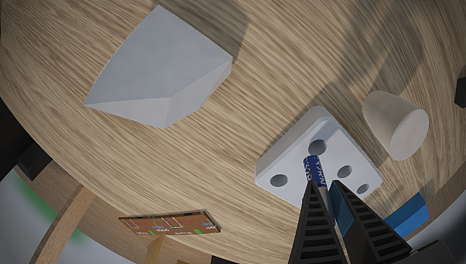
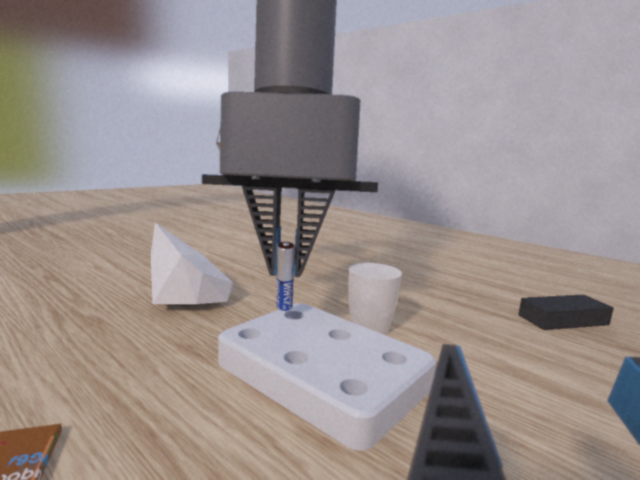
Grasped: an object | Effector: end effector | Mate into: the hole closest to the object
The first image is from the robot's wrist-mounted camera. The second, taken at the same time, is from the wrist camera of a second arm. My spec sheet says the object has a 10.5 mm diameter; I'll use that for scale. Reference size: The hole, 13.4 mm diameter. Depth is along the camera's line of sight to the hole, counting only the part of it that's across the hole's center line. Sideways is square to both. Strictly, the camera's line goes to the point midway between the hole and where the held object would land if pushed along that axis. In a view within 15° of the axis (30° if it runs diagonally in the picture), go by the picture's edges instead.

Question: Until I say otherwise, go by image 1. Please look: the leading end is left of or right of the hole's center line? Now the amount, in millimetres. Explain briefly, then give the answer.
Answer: Leading end at [310, 159], hole at [317, 148]
Gap along the axis ≈ 7.3 mm
Pushed straight in, it lands at [308, 152]
Its miss has a component of 10.7 px left
Scale that way ≈ 1.5 px/mm
Offset = 10.7 / 1.5 = 7.1 mm
So: Left, 7.1 mm
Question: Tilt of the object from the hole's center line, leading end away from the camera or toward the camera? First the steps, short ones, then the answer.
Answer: Leading end at [310, 159]
10 mm back along its center line: [314, 173]
If it were straight, that would be at [315, 170]
The difference has a component of 2.4 px away from the camera
At about 1.14 px/mm, that's 2.4 / 1.14 = 2.1 mm
Its tail end leans asin(2.1 / 10) = 12° that way, so its leading end points toward the camera
So: Toward
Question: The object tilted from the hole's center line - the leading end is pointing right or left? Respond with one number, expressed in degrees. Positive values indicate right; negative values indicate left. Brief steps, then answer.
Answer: Leading end at [310, 159]
10 mm back along its center line: [314, 173]
If it were straight, that would be at [315, 170]
The difference has a component of 1.8 px left
At about 1.67 px/mm, that's 1.8 / 1.67 = 1.1 mm
Its tail end leans asin(1.1 / 10) = 6° that way, so its leading end points right
So: 6
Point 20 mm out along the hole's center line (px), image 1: [327, 168]
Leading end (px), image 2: [284, 306]
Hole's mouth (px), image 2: [294, 315]
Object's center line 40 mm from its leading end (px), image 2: [285, 251]
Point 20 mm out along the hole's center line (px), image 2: [295, 285]
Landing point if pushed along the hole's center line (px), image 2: [284, 317]
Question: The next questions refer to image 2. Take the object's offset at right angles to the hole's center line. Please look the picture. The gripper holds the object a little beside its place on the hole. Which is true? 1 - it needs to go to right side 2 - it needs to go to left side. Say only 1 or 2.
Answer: 1
